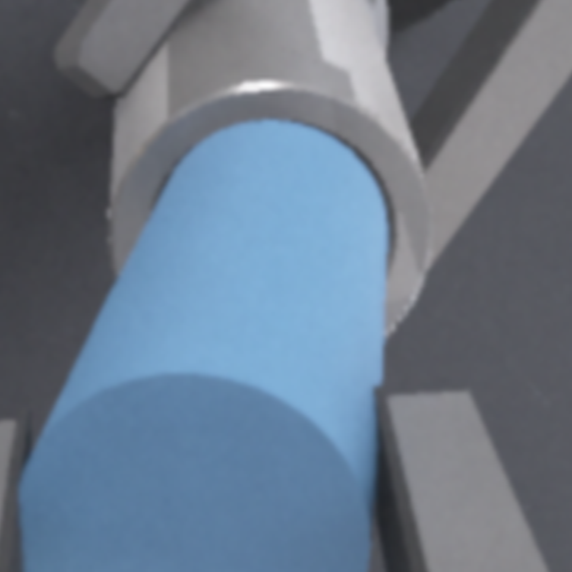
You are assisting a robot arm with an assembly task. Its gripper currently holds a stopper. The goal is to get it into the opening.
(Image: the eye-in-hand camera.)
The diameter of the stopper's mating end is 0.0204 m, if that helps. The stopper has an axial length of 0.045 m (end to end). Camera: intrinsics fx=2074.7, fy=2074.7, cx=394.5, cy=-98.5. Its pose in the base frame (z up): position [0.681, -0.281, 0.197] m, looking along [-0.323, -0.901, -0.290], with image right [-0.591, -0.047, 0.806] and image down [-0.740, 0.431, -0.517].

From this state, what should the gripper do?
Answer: Tilt the stopper's tail end 9.3 degrees to the right, pivoting on its leading end. Shift the stopper 0.0023 m away from the viewer. Then push it straight in.
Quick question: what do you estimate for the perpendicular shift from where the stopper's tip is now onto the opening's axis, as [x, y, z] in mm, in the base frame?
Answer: [-1.9, 0.4, -1.3]
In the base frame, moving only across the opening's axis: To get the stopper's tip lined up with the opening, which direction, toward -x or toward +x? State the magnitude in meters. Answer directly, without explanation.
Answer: 0.0019 m -x
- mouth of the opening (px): (272, 237)
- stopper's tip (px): (273, 227)
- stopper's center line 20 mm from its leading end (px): (242, 342)
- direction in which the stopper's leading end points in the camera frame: [0.05, -0.26, 0.96]
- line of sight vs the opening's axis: 23.3 degrees
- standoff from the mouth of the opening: 0.0032 m
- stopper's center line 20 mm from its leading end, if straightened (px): (287, 336)
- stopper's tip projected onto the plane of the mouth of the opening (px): (271, 212)
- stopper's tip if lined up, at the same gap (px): (274, 253)
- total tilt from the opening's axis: 9.3 degrees
